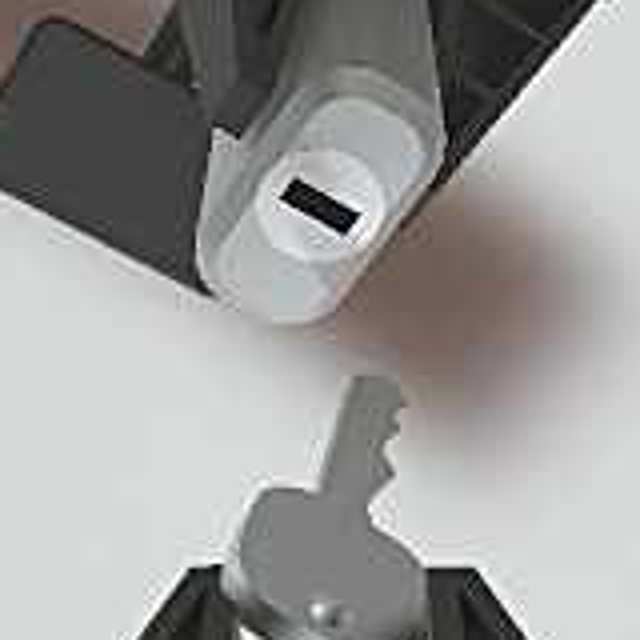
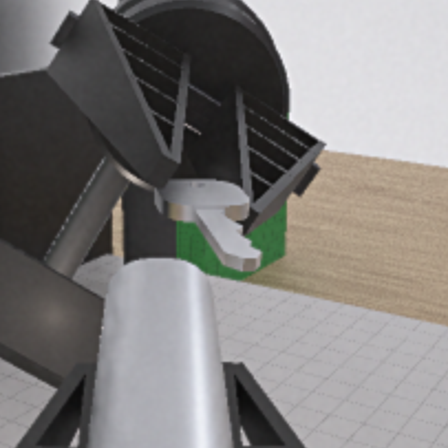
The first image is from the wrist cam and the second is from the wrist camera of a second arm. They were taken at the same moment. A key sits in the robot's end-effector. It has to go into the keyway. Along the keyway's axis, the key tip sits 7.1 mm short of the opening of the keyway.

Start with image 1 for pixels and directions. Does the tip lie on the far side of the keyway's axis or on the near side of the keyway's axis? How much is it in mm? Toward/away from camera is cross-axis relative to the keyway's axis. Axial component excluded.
far side, 18.6 mm
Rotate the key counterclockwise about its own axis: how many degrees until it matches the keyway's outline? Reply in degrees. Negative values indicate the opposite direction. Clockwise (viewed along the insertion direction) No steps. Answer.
-3
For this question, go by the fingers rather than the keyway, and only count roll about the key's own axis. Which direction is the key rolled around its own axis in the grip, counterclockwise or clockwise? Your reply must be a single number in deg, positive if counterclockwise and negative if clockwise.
-29
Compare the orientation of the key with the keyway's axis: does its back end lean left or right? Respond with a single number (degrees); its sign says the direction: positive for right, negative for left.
-8
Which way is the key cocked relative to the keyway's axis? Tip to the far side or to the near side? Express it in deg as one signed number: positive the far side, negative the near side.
6
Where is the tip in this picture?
(383, 387)
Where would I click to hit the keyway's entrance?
(320, 206)
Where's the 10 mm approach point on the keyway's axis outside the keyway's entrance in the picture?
(318, 253)
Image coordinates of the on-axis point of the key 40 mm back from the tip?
(326, 603)
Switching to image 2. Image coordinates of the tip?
(249, 264)
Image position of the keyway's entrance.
(159, 344)
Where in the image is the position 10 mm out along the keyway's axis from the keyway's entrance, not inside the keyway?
(159, 318)
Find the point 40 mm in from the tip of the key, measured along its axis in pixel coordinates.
(198, 196)
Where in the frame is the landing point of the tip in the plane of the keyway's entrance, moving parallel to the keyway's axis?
(253, 281)
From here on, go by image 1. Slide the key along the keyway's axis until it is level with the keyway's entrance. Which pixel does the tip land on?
(381, 351)
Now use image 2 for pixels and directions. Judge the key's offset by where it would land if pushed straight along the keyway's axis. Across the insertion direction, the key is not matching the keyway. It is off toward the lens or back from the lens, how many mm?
Toward the lens, 9.9 mm.
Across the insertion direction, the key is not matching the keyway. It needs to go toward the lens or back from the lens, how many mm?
Back from the lens, 9.9 mm.
